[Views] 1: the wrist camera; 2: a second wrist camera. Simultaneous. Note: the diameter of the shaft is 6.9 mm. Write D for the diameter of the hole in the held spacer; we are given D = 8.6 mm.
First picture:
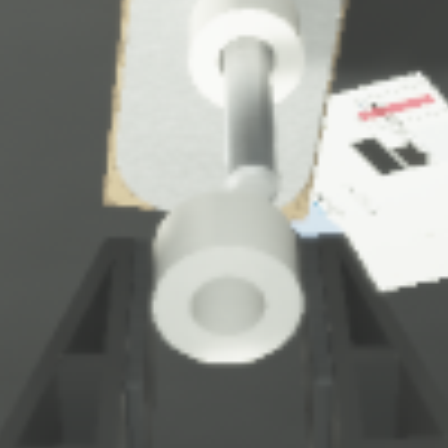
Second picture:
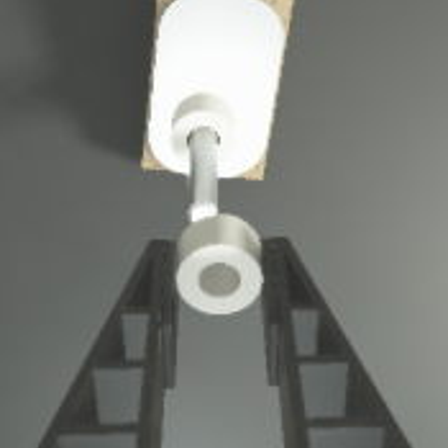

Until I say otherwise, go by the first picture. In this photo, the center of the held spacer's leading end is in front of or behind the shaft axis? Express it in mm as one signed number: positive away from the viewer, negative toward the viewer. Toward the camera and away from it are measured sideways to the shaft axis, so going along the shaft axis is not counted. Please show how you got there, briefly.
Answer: The first picture: leading end at [225, 246], shaft at [252, 192]
The second picture: leading end at [219, 247], shaft at [202, 216]
Let g be the gap along the axis, d the offset away from the first picture's camera, and s the offset to the right in the first picture
s ≈ -3.6 mm
In the first picture it looks 6.3 mm out along the axis: 0.55 g + 0.83 d + 0.01 s = 6.3
In the second picture it looks 6.5 mm out along the axis: 0.56 g - 0.83 d + 0.04 s = 6.5
Solving: g = 11.7 mm, d = -0.1 mm
Final answer: -0.1

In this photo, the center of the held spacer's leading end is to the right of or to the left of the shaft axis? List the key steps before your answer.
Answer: Leading end at [225, 246], shaft at [252, 192]
Gap along the axis ≈ 11.7 mm
Pushed straight on, it lands at [224, 192]
Its miss has a component of 28.4 px to the left
Scale that way ≈ 7.91 px/mm
Offset = 28.4 / 7.91 = 3.6 mm
Final answer: left

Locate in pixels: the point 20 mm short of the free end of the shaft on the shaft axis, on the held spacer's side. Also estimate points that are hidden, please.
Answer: [257, 288]

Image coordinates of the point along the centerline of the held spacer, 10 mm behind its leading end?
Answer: [227, 299]

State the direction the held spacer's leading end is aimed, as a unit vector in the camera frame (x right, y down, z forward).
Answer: [-0.05, -0.51, 0.86]

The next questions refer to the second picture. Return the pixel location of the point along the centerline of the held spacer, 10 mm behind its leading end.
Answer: [219, 276]

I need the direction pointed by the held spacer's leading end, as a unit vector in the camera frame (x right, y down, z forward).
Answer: [-0.02, -0.48, 0.88]

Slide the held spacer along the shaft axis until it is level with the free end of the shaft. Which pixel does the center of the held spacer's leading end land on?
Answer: [218, 216]
